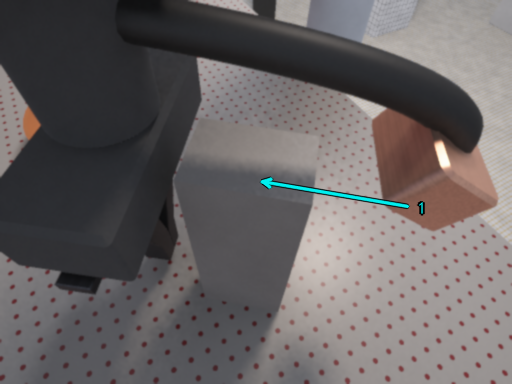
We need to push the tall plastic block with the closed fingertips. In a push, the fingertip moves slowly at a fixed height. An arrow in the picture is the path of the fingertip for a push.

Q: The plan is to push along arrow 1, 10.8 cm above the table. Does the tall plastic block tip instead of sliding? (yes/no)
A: yes
